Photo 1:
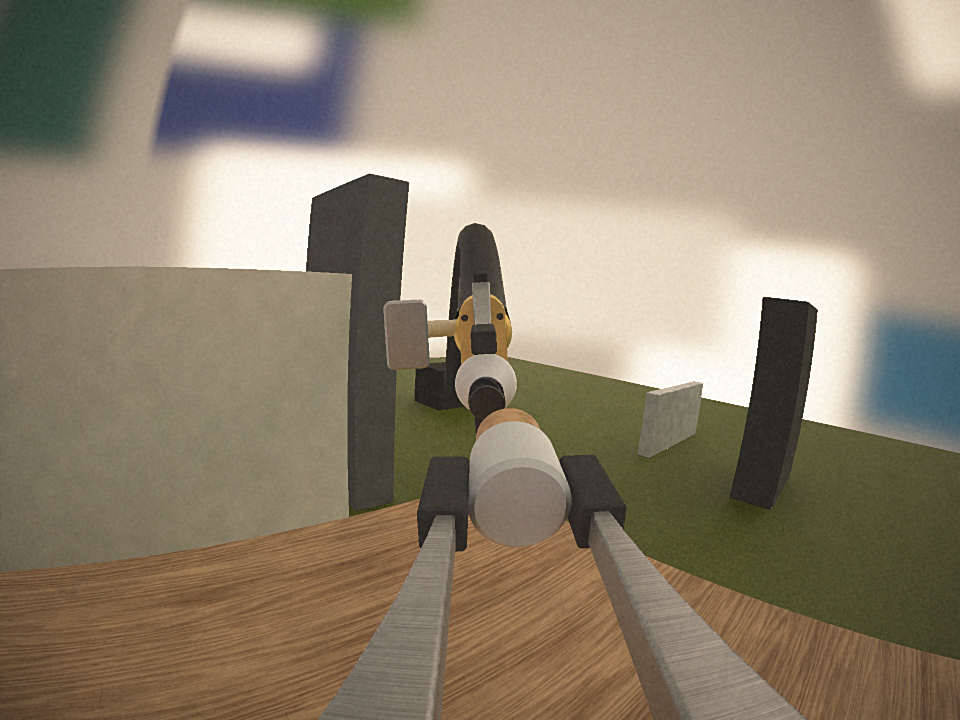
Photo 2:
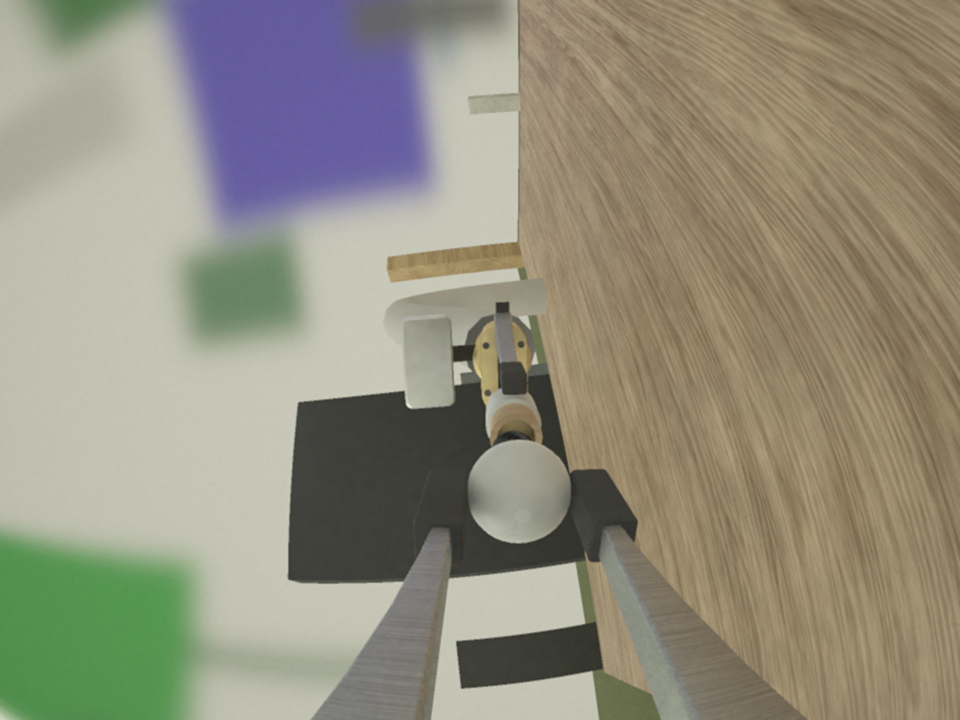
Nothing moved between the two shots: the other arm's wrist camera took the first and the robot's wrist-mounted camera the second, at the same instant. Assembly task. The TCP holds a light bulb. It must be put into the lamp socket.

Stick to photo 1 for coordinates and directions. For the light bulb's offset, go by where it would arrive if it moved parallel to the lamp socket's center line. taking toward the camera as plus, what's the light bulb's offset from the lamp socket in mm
+4 mm

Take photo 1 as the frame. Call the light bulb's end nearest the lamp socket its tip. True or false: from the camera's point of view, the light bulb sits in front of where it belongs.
True

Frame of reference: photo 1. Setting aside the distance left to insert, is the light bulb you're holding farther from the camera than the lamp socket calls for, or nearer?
Nearer

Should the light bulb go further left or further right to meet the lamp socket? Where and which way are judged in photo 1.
right

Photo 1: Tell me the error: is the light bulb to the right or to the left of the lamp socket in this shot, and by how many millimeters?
To the left, 6 millimeters

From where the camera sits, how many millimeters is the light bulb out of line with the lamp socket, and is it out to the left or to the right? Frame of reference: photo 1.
6 mm, to the left
